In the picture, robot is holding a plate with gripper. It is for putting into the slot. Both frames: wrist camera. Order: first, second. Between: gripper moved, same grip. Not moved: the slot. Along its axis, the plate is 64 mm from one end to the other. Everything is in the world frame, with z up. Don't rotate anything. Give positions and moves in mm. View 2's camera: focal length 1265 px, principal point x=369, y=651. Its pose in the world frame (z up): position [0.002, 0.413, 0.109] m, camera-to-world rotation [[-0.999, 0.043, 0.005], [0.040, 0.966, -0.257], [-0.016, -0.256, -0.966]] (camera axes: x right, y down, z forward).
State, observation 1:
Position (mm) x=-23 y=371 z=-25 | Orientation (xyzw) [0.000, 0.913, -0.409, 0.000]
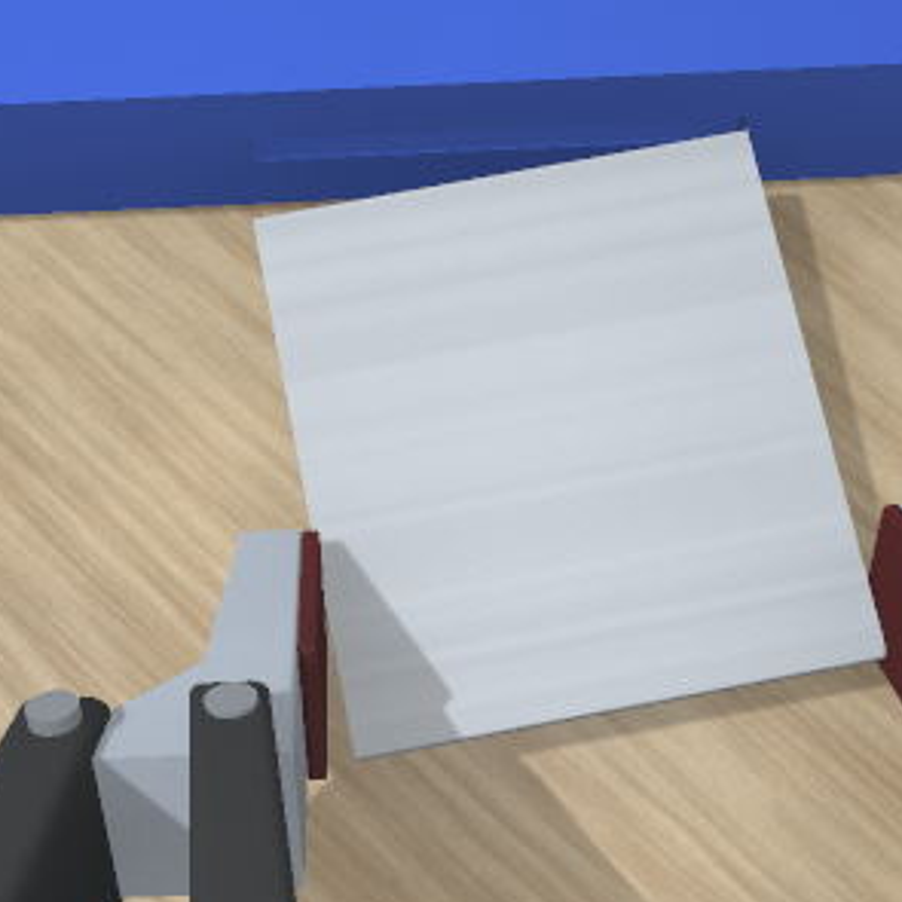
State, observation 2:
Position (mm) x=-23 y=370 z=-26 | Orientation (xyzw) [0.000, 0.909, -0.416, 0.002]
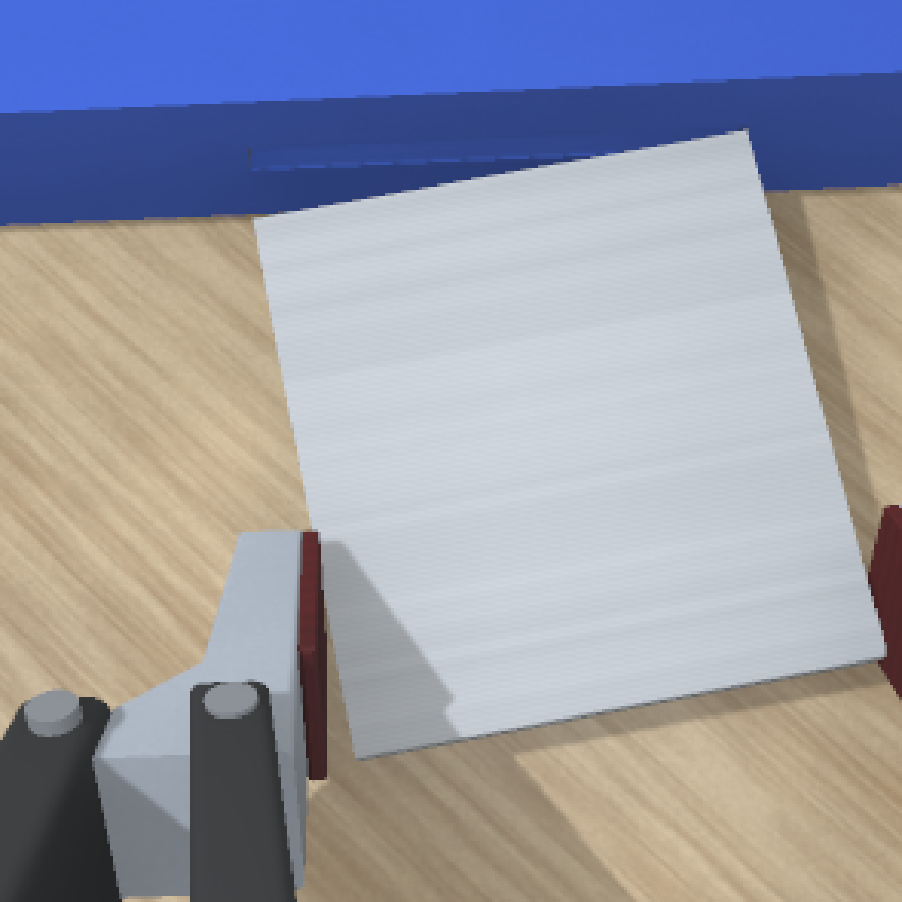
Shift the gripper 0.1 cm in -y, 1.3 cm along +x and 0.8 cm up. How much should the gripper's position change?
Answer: x=13 y=-1 z=8
